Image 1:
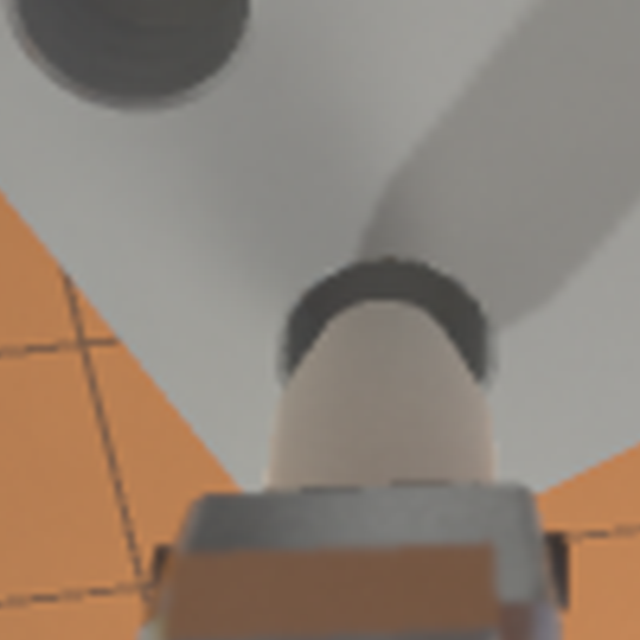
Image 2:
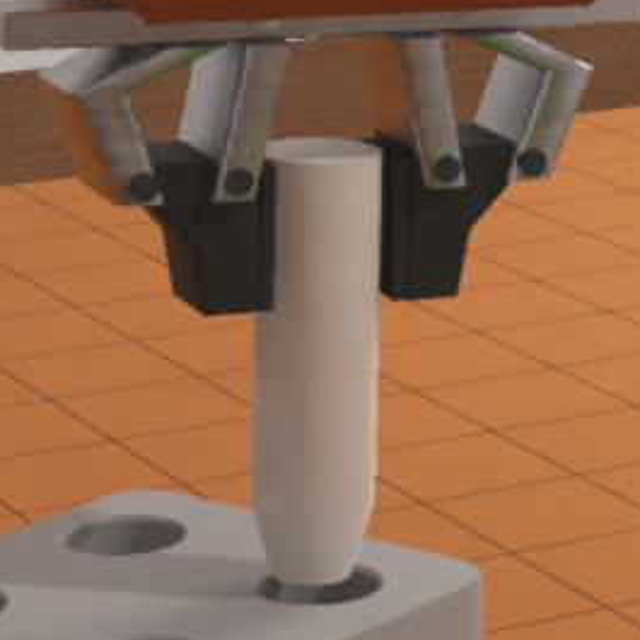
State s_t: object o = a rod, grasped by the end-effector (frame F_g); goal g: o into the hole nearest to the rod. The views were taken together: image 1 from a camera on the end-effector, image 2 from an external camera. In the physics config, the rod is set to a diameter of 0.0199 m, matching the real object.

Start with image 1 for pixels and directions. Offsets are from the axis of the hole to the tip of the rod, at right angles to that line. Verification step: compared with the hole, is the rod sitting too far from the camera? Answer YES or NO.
NO
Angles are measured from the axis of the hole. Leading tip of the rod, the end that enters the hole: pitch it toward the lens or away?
Away
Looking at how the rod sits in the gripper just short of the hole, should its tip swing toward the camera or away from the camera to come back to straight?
Its tip should swing 2.4° away from the camera.
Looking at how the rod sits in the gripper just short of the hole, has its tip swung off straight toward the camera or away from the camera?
Its tip has swung 2.4° toward the camera.
